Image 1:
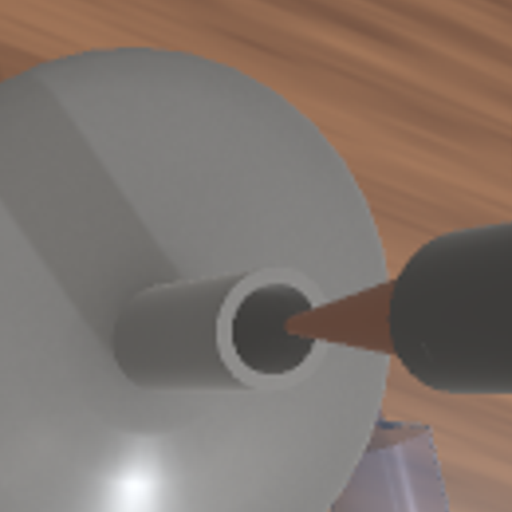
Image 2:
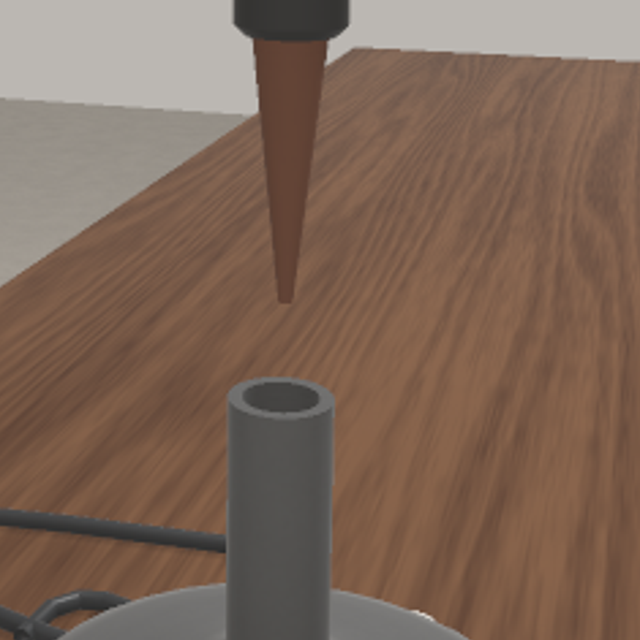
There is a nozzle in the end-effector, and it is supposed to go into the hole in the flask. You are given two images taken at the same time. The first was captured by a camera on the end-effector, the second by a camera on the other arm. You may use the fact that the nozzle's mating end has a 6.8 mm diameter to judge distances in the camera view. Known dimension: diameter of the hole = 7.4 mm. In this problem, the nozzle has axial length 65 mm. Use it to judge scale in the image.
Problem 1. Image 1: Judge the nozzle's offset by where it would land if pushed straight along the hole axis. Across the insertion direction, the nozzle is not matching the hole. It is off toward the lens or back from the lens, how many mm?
Toward the lens, 3 mm.
